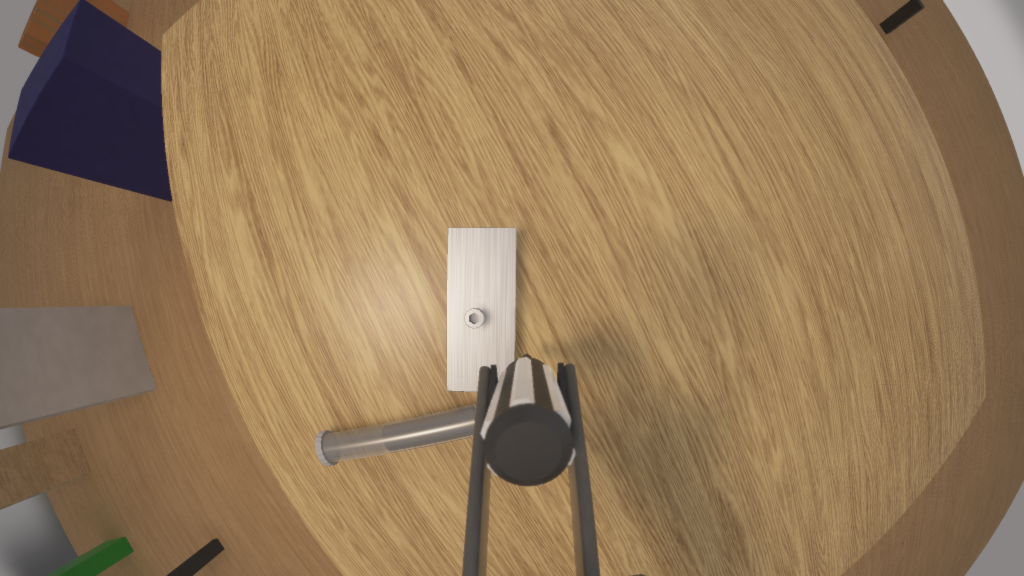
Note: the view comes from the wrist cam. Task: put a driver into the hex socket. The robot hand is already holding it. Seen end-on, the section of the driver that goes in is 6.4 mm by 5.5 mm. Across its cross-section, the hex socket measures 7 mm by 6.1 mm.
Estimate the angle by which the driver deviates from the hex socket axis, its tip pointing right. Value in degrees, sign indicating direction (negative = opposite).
1
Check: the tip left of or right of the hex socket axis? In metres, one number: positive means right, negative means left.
0.0308
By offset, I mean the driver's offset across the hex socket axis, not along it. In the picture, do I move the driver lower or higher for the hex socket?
Move it higher in the picture.
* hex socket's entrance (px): (474, 318)
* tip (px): (526, 358)
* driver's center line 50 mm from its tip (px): (527, 376)
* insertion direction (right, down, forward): [0.02, 0.01, 1.00]
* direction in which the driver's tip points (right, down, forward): [0.03, 0.03, 1.00]
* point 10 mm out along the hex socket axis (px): (472, 319)
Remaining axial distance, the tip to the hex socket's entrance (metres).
Hard to tell from nearly end-on: about 0.0000 to 0.0130 m. A look from the side would help.
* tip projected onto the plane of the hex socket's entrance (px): (526, 357)
